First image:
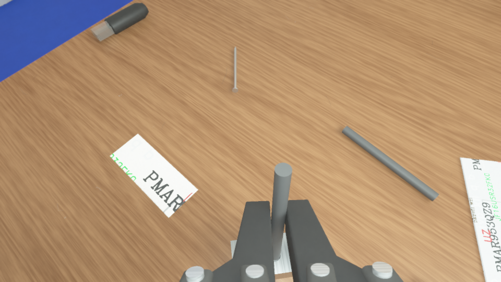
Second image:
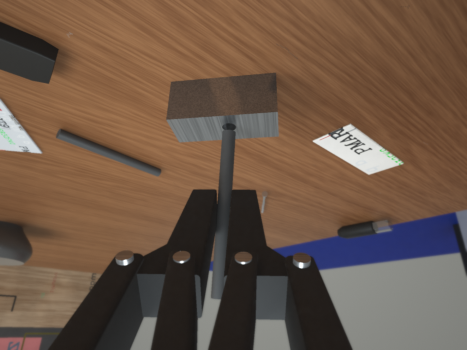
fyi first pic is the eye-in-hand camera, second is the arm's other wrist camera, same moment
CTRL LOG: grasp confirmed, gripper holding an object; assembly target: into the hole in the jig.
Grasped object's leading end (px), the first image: (274, 254)
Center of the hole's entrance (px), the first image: (274, 255)
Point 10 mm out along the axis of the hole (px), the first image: (274, 250)
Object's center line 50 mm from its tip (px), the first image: (280, 198)
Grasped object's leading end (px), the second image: (229, 132)
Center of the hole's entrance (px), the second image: (229, 127)
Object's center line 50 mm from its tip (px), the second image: (221, 252)
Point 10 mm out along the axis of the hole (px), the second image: (228, 147)
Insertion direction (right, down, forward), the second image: [0.02, -0.91, 0.42]
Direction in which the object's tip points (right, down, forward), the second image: [0.06, -0.97, 0.22]
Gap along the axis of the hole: 3 mm
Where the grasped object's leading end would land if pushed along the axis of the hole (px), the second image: (229, 127)
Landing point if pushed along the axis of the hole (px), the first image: (274, 255)
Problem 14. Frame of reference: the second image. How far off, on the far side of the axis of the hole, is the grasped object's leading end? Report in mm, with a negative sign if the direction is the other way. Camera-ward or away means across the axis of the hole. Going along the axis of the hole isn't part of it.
0
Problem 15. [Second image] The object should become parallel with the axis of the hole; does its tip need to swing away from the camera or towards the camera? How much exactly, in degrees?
Away, 12°
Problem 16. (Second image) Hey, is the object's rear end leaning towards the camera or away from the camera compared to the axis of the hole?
Away
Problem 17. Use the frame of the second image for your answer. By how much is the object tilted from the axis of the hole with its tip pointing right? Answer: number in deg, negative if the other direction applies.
2
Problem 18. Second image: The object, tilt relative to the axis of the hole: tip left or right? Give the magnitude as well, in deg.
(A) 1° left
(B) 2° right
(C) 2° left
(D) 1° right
B
